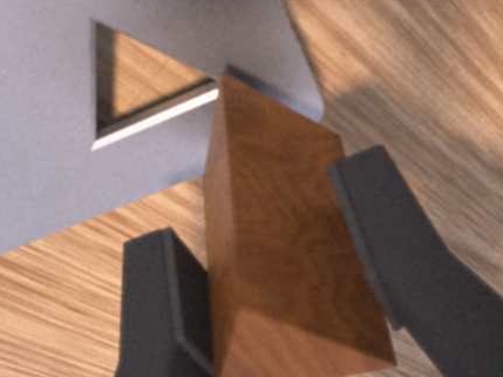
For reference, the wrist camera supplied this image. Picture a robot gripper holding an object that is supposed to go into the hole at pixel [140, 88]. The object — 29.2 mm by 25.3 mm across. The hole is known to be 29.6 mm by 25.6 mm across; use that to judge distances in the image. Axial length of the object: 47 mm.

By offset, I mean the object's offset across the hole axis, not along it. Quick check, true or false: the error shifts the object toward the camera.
False
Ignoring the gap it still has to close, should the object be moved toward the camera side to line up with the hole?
Yes
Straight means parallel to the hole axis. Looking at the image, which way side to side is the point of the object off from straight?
Right
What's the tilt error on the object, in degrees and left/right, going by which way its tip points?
6° right
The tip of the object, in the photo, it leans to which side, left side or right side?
right
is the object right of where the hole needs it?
yes
